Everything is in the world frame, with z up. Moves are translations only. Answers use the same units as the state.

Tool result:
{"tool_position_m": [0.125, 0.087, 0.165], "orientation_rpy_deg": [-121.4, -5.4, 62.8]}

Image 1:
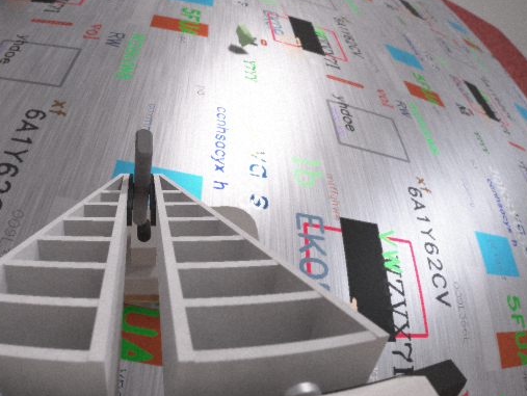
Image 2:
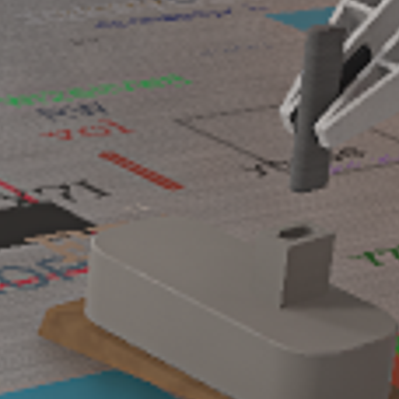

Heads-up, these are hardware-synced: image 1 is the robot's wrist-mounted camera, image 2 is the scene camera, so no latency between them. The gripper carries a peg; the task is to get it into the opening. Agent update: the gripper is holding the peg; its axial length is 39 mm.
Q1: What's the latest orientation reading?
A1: [-121.4, -5.4, 62.8]

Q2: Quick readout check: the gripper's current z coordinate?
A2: 0.165
